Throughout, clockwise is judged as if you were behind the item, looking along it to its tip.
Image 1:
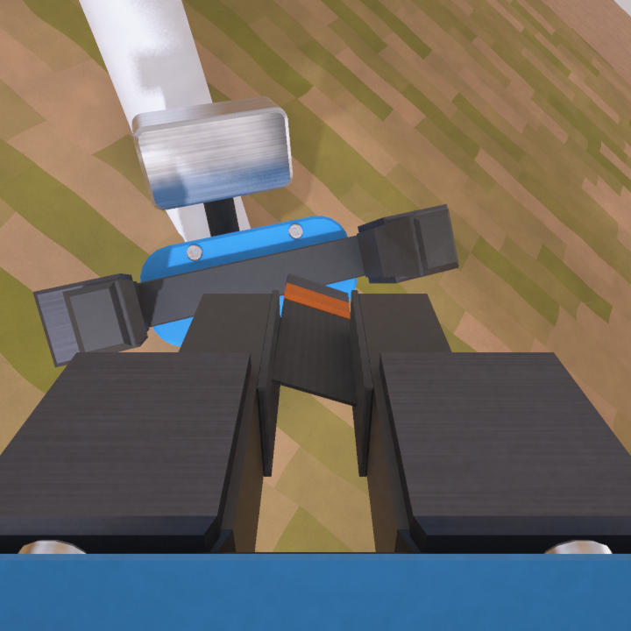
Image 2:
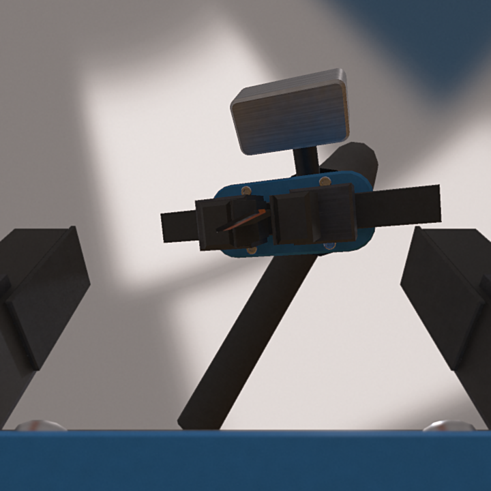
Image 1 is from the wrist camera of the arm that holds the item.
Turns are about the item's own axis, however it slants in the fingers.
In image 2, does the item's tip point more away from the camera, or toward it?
toward
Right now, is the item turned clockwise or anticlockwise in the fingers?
clockwise
